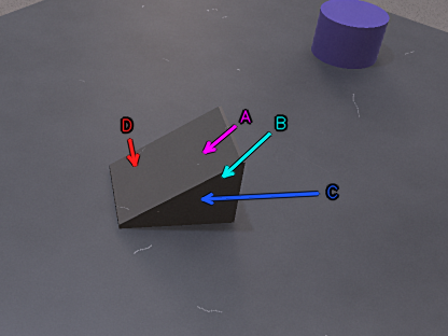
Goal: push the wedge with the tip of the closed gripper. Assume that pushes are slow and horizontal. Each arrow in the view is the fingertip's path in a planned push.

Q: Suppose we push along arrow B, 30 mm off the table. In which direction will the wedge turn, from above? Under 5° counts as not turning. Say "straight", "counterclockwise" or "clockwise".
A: clockwise
